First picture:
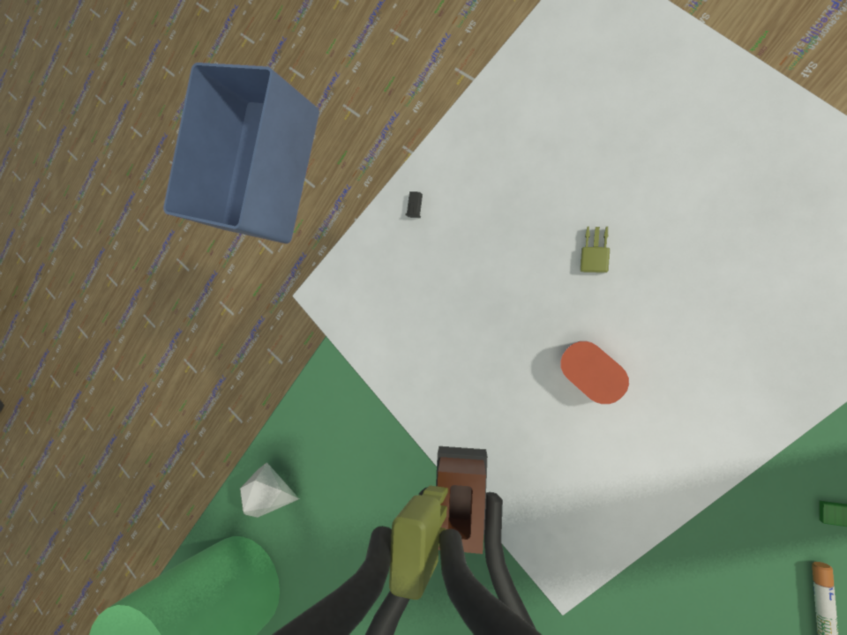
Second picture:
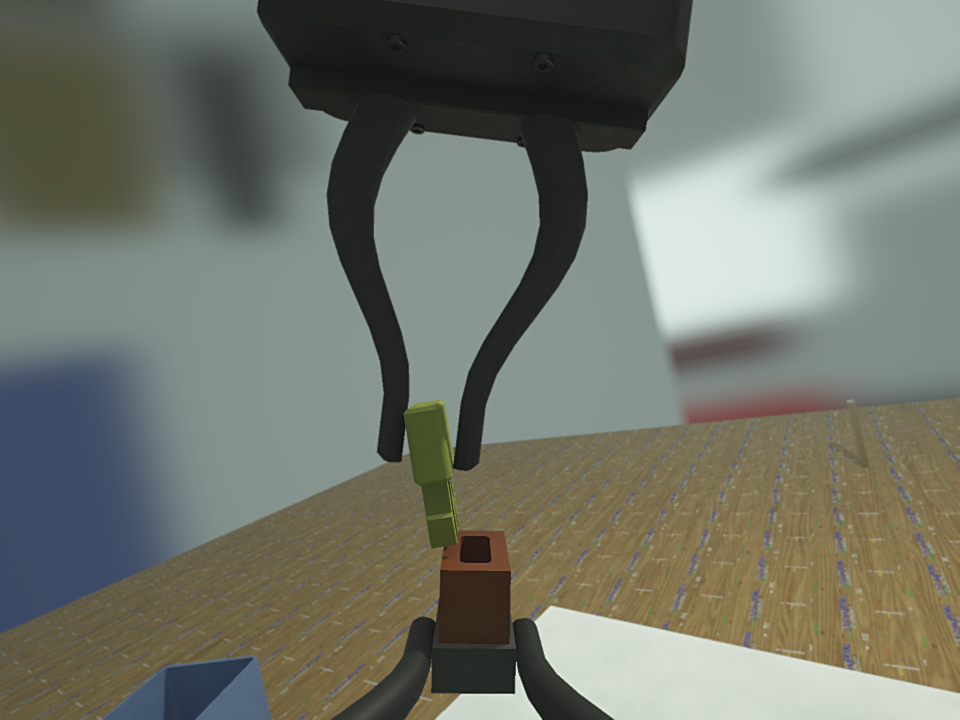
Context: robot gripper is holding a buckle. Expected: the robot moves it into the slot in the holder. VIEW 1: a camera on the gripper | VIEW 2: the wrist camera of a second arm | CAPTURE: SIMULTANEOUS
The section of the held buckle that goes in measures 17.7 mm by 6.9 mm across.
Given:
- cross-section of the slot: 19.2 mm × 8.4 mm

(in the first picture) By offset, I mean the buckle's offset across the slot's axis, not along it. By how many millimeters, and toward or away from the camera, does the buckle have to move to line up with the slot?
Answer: 1.2 mm away from the camera.

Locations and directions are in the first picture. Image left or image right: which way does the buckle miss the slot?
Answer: Image left

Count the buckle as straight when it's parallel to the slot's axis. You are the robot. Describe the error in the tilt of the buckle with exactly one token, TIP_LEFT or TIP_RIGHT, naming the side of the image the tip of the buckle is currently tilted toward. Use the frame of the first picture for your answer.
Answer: TIP_RIGHT

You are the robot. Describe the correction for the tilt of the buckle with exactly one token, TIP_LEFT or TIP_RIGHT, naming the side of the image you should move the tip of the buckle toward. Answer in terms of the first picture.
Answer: TIP_LEFT
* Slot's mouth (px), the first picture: (460, 512)
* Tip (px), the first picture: (437, 509)
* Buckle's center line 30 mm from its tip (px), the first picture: (413, 548)
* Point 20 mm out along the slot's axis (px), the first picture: (459, 538)
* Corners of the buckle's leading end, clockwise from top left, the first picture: (429, 485), (447, 488), (445, 533), (427, 530)
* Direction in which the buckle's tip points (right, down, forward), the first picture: [0.27, 0.04, 0.96]
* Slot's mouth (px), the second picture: (475, 548)
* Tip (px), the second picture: (445, 535)
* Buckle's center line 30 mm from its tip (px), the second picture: (428, 428)
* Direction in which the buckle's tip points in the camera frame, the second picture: [0.16, 0.99, 0.00]
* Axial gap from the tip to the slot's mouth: 2.8 mm
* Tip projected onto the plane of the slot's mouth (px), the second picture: (445, 545)
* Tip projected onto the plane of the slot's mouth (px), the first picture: (437, 506)

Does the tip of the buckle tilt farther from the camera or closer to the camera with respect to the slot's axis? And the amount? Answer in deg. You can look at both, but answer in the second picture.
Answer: Closer, 1 degree

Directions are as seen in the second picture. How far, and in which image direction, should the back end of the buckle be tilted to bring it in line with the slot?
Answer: 10° to the right

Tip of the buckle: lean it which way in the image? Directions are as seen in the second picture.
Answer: Left
